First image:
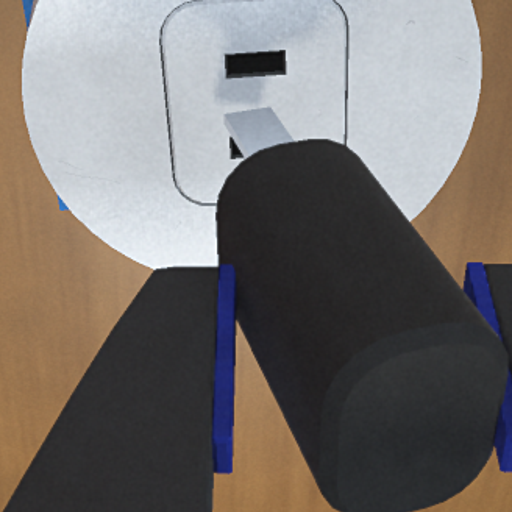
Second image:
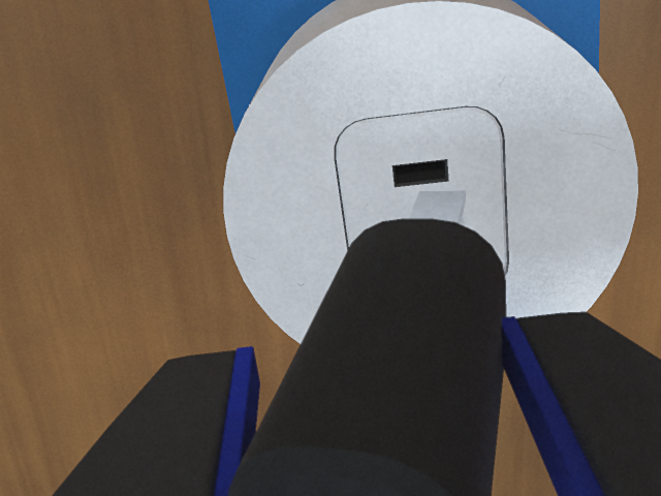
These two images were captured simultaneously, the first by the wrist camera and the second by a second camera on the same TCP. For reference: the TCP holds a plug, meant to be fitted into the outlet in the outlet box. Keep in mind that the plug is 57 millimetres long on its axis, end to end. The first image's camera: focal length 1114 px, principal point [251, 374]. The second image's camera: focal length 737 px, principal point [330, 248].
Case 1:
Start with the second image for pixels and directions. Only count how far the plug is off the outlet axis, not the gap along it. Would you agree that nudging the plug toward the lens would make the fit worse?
Yes

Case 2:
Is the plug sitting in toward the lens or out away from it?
in

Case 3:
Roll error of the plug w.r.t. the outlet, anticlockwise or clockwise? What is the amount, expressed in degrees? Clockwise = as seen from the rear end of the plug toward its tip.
1 deg clockwise

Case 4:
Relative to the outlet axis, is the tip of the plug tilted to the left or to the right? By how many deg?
13 deg right

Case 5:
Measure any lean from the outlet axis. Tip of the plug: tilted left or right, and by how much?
Right by 13°
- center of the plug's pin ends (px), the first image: [247, 157]
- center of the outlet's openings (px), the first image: [257, 106]
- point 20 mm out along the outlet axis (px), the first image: [269, 180]
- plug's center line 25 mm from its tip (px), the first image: [308, 256]
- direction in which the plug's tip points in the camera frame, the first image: [-0.29, -0.61, 0.74]
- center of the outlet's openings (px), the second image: [424, 211]
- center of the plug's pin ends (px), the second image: [445, 235]
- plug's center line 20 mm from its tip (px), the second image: [423, 312]
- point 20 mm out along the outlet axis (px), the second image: [434, 271]
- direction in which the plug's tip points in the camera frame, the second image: [0.26, -0.47, 0.84]
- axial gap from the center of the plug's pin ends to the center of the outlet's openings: 12 mm
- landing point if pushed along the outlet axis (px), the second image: [437, 202]
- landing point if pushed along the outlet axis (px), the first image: [241, 114]

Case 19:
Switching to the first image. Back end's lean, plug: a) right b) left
a

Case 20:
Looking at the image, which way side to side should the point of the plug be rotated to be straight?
Right

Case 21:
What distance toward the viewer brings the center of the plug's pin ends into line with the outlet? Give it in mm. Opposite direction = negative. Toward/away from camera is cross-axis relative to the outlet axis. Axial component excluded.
1
